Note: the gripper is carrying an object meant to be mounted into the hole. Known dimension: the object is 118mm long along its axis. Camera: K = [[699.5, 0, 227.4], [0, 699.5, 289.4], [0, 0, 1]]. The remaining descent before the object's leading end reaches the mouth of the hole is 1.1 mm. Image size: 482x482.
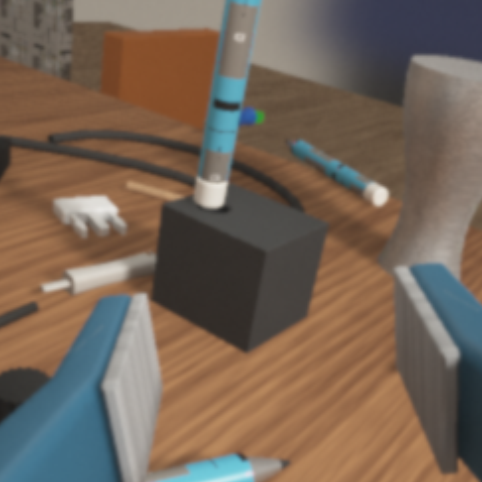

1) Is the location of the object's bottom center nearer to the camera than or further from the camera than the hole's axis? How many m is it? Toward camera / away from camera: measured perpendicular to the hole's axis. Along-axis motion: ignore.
Hard to tell from this view: probably between 0.0050 m nearer and 0.0050 m further. A closer look or another angle would help.
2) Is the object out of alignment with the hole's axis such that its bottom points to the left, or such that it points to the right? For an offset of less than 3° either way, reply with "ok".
ok
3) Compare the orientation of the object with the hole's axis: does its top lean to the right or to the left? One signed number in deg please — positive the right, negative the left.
1
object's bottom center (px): (208, 202)
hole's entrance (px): (213, 206)
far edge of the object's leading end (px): (209, 196)
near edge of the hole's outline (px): (213, 212)
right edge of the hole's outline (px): (229, 208)
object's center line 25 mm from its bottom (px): (217, 147)
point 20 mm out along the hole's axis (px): (220, 161)
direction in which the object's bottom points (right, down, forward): [-0.17, 0.82, 0.55]
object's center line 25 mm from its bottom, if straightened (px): (216, 144)
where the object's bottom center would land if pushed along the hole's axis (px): (207, 204)
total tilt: 6°
